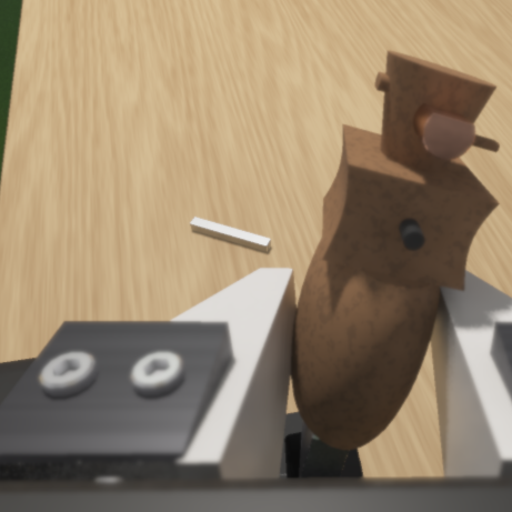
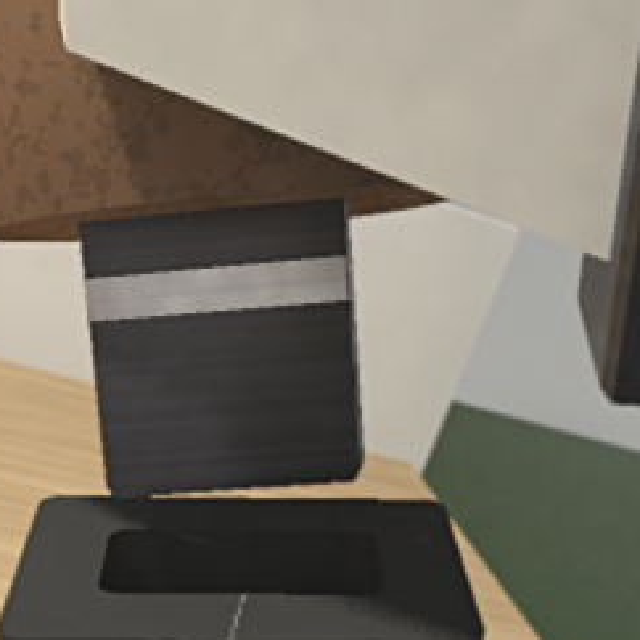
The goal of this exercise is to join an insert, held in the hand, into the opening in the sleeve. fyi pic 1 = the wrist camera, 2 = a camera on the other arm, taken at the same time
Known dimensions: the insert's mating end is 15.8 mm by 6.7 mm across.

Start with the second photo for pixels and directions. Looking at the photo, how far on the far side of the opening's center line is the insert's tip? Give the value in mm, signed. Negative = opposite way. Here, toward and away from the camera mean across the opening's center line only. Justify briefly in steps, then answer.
The second photo: leading end at (239, 485), opening at (242, 560)
The first photo: leading end at (317, 451), opening at (309, 469)
Let g be the gap along the axis, d the offset away from the second photo's camera, and s the offset to the right in the second photo
s ≈ -0.2 mm
In the second photo it looks 4.8 mm out along the axis: 0.88 g + 0.47 d = 4.8
In the first photo it looks 2.0 mm across the axis (right is positive): 1.0 d - 0.05 s = 2.0
Solving: g = 4.4 mm, d = 2.0 mm
So: 2.0

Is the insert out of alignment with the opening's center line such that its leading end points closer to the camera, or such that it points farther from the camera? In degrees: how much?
Closer, 19 degrees

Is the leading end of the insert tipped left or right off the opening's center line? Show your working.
Leading end at (239, 485)
20 mm back along its center line: (212, 156)
If it were straight, that would be at (241, 156)
The difference has a component of 30.7 px left
At about 17.25 px/mm, that's 30.7 / 17.25 = 1.8 mm
Its tail end leans asin(1.8 / 20) = 5° that way, so its leading end points right
So: Right

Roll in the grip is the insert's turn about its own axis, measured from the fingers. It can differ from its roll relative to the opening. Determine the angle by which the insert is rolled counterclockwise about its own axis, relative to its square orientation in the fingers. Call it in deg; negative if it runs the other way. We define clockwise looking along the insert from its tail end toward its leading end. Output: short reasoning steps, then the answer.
Across its leading end, its midline runs from (125, 493) to (357, 477)
Square in the fingers, that would run from (127, 492) to (356, 478)
So it's rolled about 4° counterclockwise
So: 4

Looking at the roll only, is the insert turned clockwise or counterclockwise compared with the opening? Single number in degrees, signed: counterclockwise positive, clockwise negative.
-7

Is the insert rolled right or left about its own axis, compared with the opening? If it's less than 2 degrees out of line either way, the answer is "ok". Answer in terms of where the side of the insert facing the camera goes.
Left

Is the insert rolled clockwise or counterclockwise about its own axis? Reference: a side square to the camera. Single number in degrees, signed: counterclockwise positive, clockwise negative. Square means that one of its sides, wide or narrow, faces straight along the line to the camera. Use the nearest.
-9
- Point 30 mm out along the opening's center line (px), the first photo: (290, 353)
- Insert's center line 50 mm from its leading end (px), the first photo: (396, 208)
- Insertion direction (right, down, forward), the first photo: [0.02, 0.85, 0.53]
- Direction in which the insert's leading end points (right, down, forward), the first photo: [-0.29, 0.88, 0.37]
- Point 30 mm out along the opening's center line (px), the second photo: (246, 50)
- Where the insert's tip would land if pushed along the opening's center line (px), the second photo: (239, 546)
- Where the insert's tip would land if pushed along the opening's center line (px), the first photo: (319, 466)

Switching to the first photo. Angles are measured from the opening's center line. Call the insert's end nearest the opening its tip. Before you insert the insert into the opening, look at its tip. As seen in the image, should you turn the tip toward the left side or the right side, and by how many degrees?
The right side, 20 degrees

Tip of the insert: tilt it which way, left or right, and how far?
20° to the right
